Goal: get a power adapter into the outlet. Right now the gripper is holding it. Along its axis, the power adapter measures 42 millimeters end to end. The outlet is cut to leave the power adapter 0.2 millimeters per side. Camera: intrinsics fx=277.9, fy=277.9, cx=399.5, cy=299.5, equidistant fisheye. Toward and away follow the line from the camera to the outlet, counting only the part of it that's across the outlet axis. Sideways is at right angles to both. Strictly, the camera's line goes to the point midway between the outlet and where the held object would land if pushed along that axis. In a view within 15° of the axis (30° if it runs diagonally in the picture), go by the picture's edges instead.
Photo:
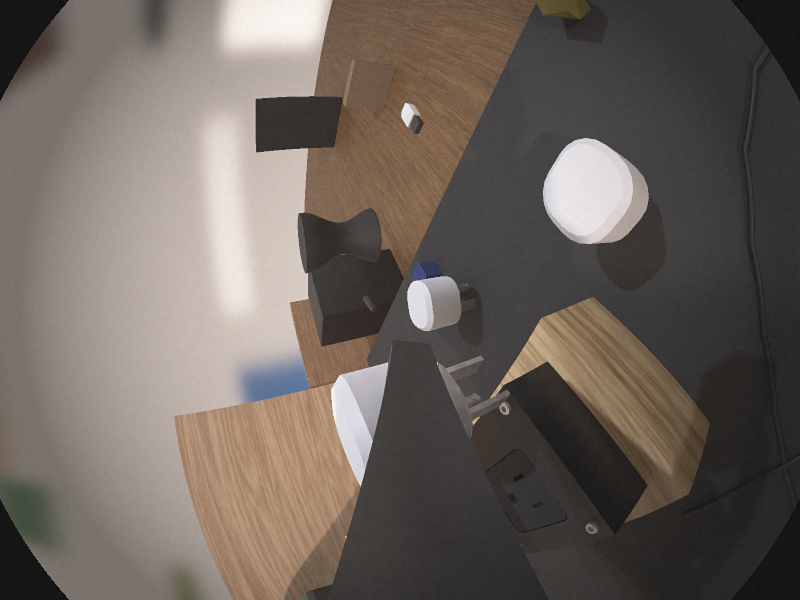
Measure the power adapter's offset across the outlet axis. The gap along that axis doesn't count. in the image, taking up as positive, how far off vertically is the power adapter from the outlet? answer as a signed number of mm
+37 mm
